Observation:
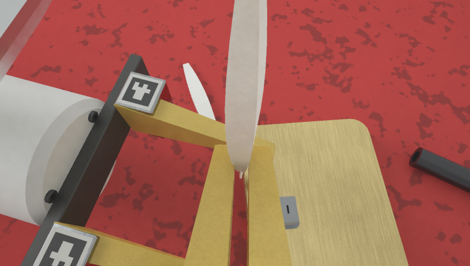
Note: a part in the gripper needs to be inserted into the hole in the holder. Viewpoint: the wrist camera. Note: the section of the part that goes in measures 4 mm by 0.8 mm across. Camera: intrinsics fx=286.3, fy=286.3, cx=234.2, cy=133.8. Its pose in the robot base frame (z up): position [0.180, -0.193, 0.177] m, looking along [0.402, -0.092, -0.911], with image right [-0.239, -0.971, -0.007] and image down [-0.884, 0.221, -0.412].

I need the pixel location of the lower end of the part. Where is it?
(241,173)
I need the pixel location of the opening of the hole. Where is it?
(287,209)
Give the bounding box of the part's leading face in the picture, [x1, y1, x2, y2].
[239, 167, 243, 178]
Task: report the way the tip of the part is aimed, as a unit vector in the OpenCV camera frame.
[0.01, 0.41, 0.91]
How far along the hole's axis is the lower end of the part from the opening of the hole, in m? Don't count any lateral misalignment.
Can't tell exactly when looking along the axis: probably 0.036 to 0.051 m. A side view would help.
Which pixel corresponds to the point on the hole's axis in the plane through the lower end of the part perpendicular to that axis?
(310,185)
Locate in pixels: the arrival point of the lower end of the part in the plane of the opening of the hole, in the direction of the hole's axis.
(240,200)
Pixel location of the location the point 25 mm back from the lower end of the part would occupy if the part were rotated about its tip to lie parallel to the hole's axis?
(242,146)
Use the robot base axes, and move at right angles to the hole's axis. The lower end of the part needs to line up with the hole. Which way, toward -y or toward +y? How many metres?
0.022 m -y
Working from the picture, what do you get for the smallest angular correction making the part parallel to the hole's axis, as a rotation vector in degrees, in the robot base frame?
[0, 0, 0]
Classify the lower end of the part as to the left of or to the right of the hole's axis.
Left
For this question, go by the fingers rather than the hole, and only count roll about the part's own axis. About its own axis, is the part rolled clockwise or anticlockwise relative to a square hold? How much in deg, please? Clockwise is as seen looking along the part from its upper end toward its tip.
Can't tell exactly from this view: probably between 14.0° clockwise and 15.0° anticlockwise. I'd look again from closer, or from another side.
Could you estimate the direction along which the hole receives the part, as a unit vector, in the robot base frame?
[0.00, 0.00, -1.00]
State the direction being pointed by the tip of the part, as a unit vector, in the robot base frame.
[0.00, 0.00, -1.00]
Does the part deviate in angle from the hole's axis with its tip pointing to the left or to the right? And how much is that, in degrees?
0.0°
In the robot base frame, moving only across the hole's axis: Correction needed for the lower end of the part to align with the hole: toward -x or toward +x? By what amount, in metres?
0.010 m -x
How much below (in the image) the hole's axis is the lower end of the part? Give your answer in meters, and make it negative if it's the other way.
-0.004
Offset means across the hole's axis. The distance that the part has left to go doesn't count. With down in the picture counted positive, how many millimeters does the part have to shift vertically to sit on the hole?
4 mm
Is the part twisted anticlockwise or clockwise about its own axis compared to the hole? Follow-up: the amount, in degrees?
Hard to tell from this view: probably between 22.0° clockwise and 7.0° anticlockwise. I'd look again from closer, or from another side.
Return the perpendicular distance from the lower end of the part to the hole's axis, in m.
0.024
